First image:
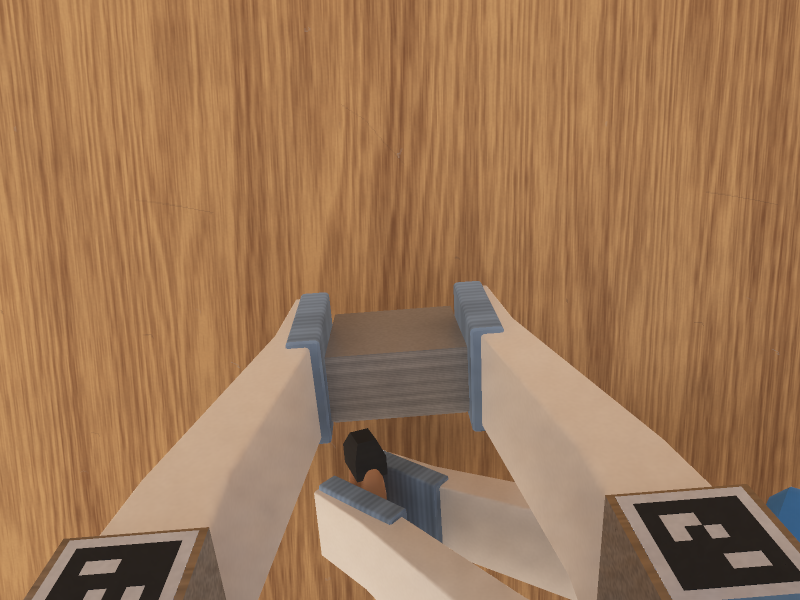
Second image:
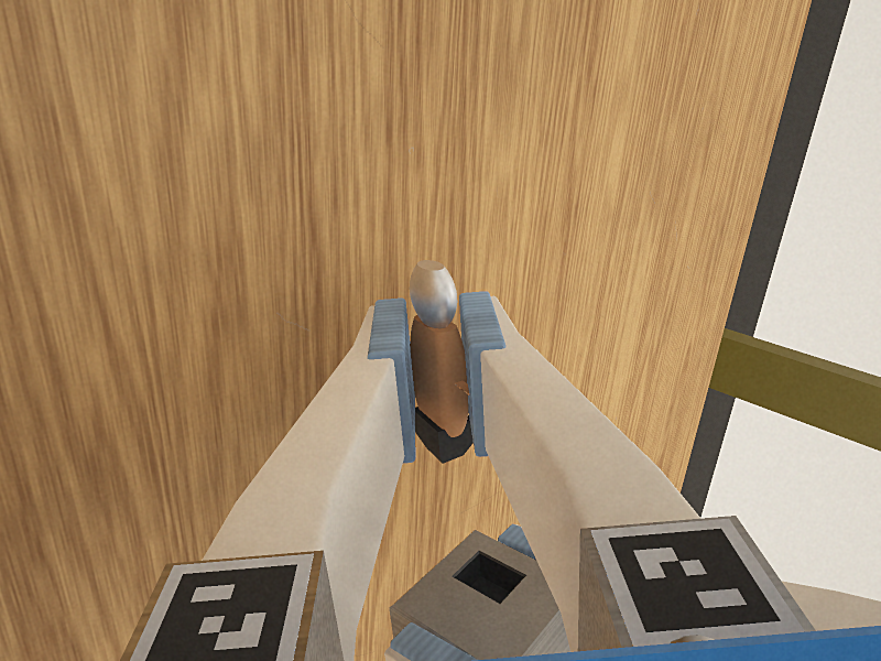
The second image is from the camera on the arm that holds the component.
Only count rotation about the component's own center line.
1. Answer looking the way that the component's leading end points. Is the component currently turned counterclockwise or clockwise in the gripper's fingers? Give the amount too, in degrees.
28° counterclockwise
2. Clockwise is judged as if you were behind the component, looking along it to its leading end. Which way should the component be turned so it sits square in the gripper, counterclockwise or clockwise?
Clockwise
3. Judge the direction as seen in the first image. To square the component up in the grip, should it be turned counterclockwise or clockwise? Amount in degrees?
28° counterclockwise
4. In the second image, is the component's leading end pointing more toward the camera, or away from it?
Away
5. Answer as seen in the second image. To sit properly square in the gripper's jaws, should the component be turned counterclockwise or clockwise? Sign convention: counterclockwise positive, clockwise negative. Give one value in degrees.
-28
